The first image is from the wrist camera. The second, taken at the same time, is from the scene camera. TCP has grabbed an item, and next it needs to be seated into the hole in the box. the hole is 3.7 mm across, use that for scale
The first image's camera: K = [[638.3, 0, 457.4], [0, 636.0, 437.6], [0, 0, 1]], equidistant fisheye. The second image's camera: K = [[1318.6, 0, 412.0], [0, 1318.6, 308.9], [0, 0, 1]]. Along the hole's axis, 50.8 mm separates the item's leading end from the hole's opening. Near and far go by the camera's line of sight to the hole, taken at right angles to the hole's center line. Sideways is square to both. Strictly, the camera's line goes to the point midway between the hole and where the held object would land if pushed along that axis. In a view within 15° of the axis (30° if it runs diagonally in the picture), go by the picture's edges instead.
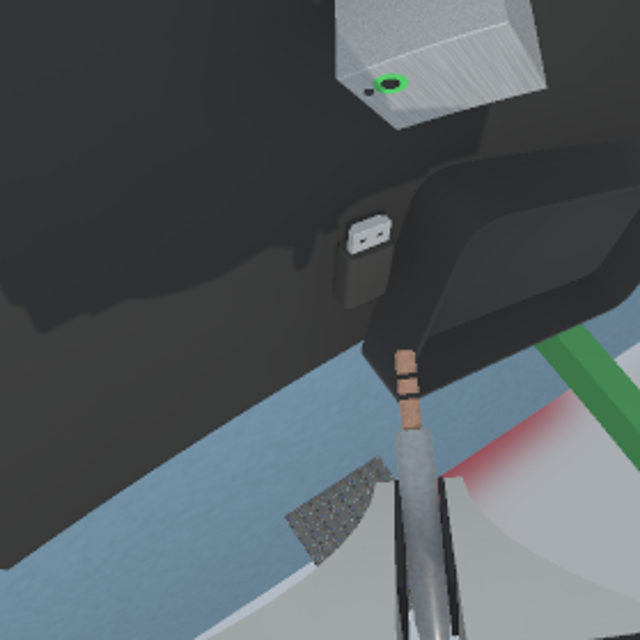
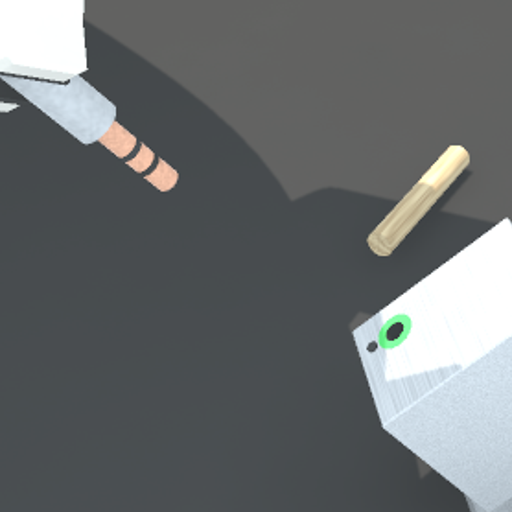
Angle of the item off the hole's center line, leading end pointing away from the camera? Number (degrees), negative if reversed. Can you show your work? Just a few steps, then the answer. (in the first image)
If it were straight, the item would be seen about 79° from end-on
It's seen about 82° from end-on
Its tail end leans 82 - 79 = 3° further from the camera, so its leading end points nearer to the camera
Answer: -3

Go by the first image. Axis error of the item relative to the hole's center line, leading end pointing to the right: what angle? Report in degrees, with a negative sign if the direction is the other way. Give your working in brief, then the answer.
Leading end at (404, 350)
50 mm back along its center line: (434, 630)
If it were straight, that would be at (431, 634)
The difference has a component of 3.3 px to the right
At about 5.65 px/mm, that's 3.3 / 5.65 = 0.6 mm
Its tail end leans asin(0.6 / 50) = 1° that way, so its leading end points to the left
Answer: -1

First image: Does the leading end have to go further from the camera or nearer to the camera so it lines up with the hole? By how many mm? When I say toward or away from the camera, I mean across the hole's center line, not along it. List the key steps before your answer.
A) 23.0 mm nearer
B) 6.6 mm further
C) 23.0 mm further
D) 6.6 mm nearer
The first image: leading end at (404, 350), hole at (390, 83)
The second image: leading end at (170, 183), hole at (394, 331)
Let g be the gap along the axis, d the offset away from the first image's camera, and s the offset to the right in the first image
s ≈ -1.1 mm
In the first image it looks 45.5 mm out along the axis: 0.82 g + 0.57 d = 45.5
In the second image it looks 37.3 mm out along the axis: 0.78 g - 0.44 d - 0.44 s = 37.3
Solving: g = 50.9 mm, d = 6.6 mm
Answer: D

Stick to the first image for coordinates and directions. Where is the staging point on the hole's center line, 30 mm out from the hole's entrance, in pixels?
(400, 225)

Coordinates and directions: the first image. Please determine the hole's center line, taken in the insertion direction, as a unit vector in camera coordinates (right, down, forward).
[-0.09, -0.99, 0.04]

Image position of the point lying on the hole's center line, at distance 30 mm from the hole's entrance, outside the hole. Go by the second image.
(280, 229)

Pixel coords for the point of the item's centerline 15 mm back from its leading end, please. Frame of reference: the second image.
(92, 119)

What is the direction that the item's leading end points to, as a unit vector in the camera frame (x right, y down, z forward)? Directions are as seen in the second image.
[0.57, 0.50, 0.65]

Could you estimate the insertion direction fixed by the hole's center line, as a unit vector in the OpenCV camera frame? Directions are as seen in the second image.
[0.57, 0.53, 0.62]

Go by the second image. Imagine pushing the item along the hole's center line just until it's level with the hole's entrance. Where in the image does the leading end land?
(383, 365)

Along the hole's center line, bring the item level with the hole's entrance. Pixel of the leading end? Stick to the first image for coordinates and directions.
(386, 102)

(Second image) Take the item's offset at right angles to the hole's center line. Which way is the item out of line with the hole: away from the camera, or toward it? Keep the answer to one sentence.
It is out of line toward the camera.

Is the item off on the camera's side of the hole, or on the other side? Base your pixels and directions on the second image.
the camera's side
